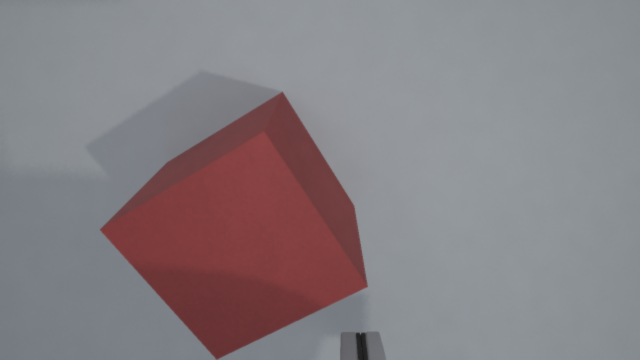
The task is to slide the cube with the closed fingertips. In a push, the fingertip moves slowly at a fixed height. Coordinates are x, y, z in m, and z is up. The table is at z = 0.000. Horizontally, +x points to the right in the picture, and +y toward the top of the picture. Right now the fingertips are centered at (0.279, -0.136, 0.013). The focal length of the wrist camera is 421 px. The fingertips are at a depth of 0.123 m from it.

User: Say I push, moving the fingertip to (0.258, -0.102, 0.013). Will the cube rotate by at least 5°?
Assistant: No.

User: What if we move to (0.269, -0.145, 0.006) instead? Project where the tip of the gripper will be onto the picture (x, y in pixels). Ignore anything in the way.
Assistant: (324, 352)
